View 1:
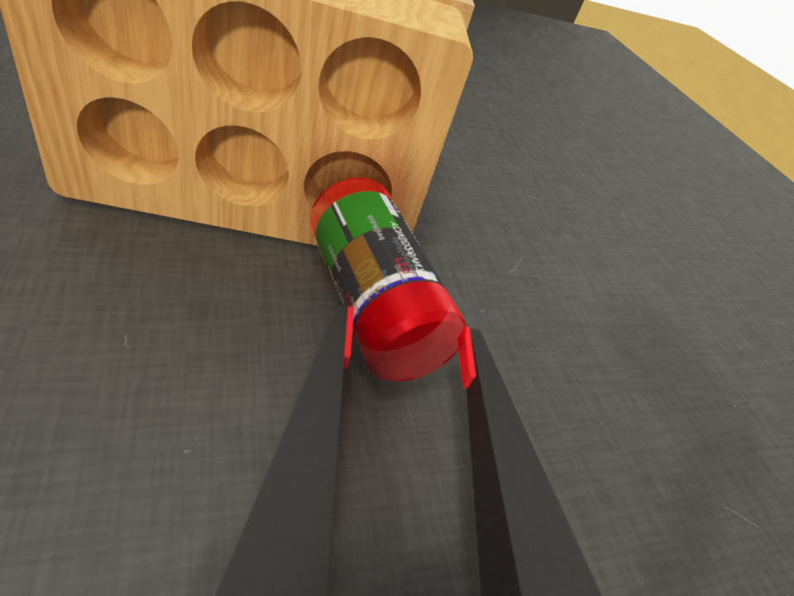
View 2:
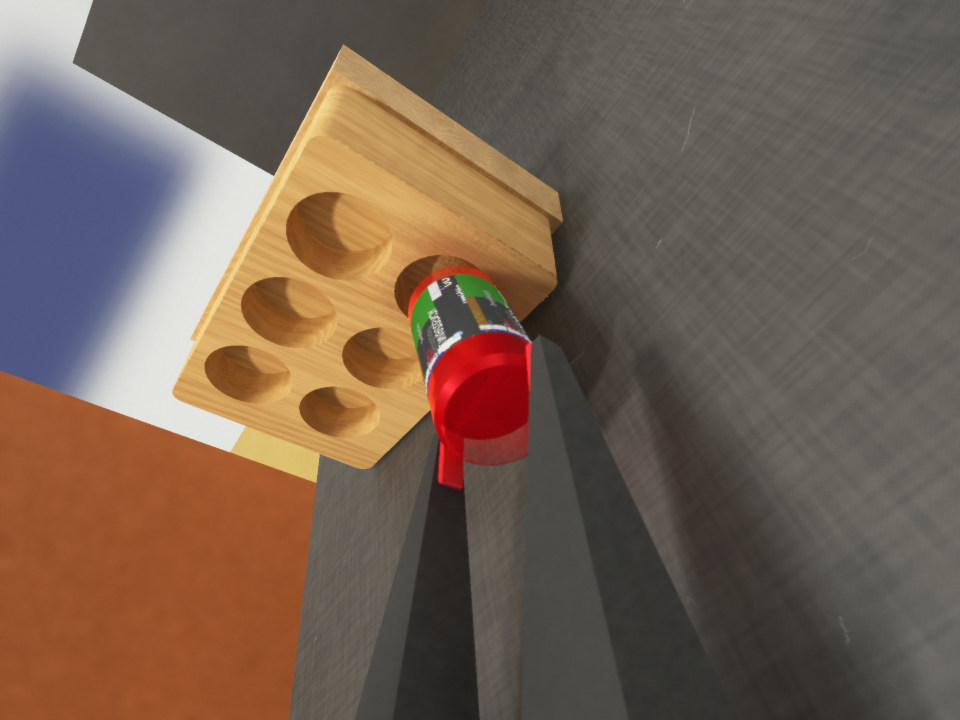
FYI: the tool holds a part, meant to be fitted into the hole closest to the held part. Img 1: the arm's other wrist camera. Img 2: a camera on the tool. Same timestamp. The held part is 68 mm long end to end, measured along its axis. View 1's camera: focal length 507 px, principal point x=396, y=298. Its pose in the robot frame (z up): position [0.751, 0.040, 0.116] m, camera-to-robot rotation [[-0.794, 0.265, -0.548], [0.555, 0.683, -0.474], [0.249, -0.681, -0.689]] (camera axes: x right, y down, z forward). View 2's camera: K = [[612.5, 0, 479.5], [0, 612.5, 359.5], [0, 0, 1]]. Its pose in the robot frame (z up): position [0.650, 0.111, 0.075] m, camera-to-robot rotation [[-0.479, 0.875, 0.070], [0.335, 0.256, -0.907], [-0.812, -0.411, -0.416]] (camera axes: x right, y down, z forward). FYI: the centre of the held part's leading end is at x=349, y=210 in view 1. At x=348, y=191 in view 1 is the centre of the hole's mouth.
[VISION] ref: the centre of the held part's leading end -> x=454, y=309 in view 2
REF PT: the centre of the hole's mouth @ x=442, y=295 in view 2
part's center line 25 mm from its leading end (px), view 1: x=371, y=255
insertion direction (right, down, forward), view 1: [0.00, -0.71, 0.70]
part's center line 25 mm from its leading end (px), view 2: x=468, y=340
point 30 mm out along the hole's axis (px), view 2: x=438, y=357
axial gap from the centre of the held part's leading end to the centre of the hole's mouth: 7 mm
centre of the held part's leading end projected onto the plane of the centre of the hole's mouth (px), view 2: x=455, y=297
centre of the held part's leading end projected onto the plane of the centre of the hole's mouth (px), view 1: x=350, y=200
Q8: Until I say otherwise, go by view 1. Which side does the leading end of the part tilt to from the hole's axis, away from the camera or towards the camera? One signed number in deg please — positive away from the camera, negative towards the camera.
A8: -1
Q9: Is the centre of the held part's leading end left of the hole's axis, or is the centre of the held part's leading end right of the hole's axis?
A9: right
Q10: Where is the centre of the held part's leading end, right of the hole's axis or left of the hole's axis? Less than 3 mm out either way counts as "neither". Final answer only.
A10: neither
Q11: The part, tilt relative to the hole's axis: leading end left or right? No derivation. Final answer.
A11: left
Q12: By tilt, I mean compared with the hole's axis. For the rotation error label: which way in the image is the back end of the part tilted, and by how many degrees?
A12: Right, 22°
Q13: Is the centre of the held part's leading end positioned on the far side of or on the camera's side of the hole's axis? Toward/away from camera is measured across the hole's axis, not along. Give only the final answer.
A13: far side
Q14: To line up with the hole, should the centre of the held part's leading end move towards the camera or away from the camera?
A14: towards
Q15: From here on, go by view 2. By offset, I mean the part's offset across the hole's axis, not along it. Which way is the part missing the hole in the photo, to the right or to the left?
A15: It's missing it to the right.
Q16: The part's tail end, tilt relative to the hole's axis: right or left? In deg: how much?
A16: right, 10°
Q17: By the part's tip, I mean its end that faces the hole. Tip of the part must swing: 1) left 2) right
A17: 2
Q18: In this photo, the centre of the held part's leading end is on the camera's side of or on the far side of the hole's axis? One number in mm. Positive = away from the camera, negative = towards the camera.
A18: +1
